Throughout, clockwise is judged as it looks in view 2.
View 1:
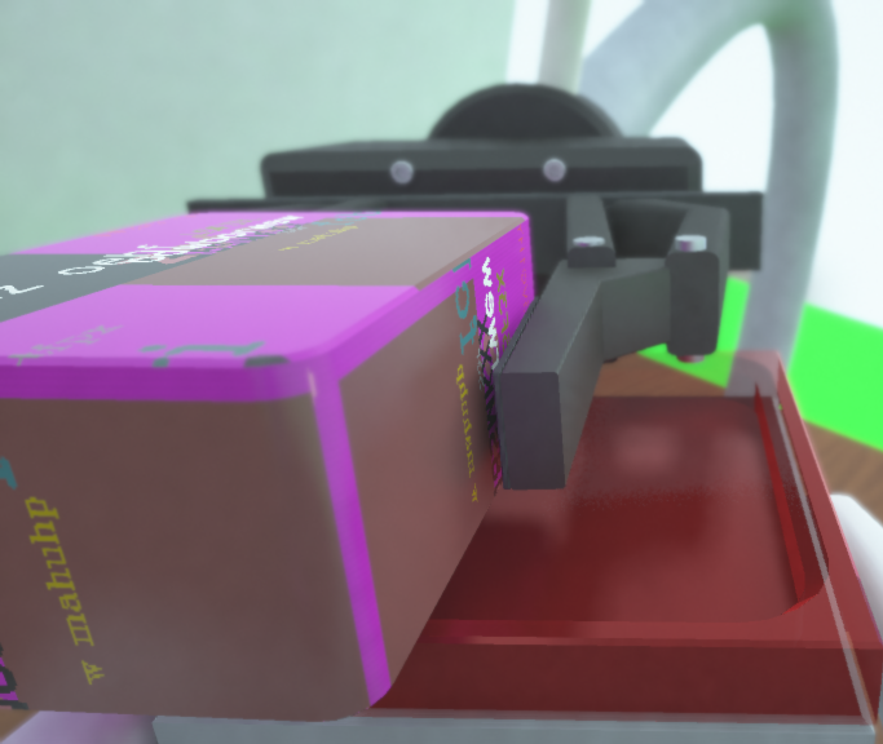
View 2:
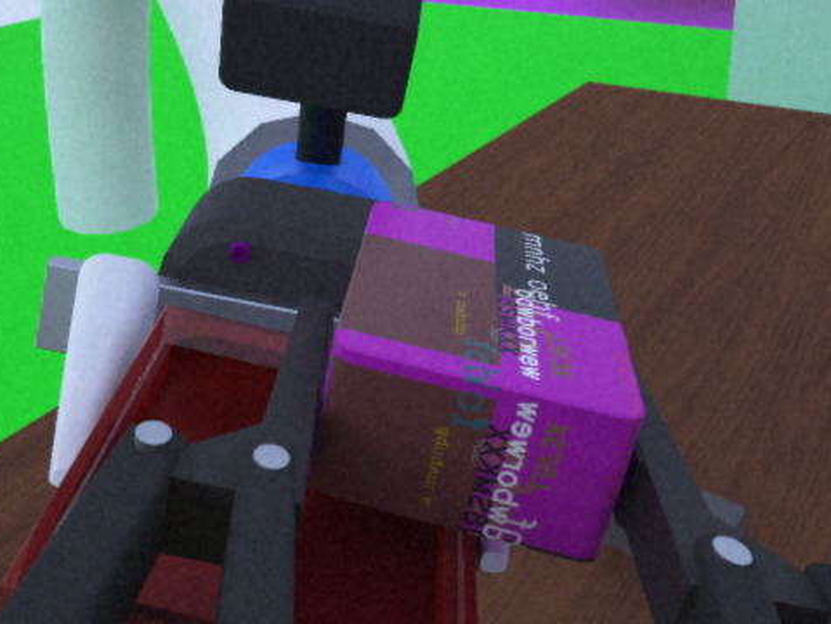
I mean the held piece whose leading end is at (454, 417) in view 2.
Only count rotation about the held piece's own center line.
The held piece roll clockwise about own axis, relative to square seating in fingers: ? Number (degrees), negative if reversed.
5.0
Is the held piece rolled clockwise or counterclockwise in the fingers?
Clockwise
